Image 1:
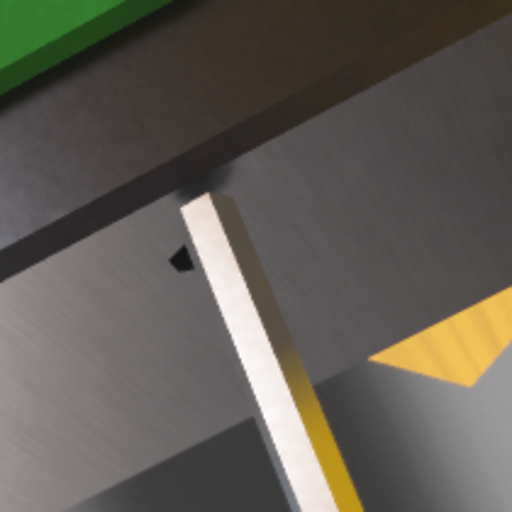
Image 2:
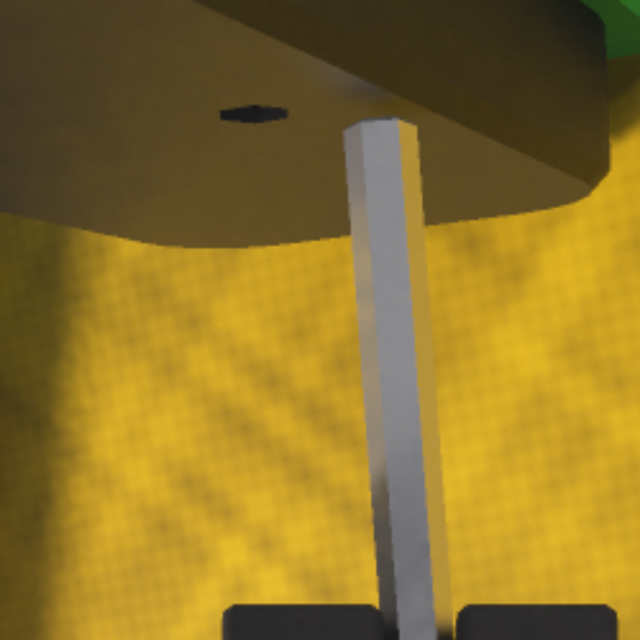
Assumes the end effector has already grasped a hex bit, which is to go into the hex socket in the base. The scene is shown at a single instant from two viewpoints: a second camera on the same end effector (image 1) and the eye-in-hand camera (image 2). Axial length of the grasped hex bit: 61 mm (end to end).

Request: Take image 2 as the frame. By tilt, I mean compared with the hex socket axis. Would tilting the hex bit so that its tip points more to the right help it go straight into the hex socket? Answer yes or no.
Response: yes
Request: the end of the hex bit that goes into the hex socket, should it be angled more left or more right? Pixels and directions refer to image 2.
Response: right
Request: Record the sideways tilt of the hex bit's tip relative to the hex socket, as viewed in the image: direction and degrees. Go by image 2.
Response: Left, 1.6°
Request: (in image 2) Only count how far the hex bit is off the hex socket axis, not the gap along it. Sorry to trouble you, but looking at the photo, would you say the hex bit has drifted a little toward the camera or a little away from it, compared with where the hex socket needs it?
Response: toward
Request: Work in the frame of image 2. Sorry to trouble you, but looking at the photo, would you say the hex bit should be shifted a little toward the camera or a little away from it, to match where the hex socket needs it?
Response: away
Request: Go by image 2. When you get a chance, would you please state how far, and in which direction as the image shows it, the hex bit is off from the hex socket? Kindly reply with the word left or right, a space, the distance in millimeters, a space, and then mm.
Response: right 9 mm
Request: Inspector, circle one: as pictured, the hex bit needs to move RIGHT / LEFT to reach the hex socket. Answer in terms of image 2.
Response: Left
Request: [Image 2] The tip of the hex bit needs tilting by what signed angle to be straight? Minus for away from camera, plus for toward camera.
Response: +1.5°
